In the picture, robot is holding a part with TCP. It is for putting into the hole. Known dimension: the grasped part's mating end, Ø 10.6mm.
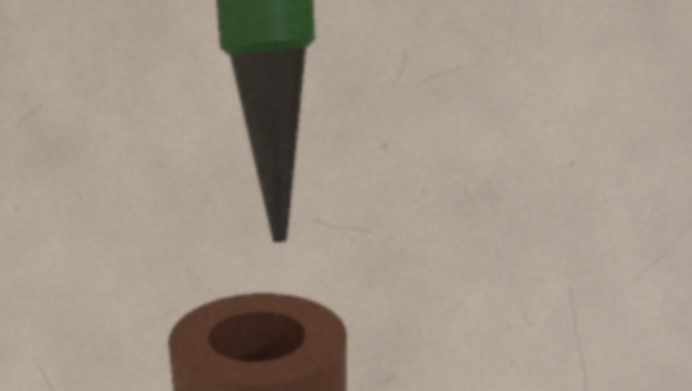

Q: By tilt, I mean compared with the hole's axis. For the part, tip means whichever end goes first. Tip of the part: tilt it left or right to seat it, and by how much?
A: Left by 2°

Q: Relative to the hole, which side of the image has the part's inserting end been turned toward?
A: Right

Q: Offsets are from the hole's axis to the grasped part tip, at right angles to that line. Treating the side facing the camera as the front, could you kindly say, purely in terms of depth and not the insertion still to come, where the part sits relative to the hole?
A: Behind it

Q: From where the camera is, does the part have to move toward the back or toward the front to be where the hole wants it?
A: front

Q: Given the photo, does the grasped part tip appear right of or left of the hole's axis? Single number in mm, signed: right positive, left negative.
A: 4

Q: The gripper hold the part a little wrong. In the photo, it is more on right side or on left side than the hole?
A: Right side

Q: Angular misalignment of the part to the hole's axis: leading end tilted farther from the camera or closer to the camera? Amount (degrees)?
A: Closer, 17 degrees
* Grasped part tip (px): (279, 241)
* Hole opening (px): (256, 335)
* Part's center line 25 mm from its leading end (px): (268, 60)
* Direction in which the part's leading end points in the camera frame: [0.09, 0.95, 0.29]
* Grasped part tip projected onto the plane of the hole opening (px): (282, 318)
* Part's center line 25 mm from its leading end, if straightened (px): (274, 67)
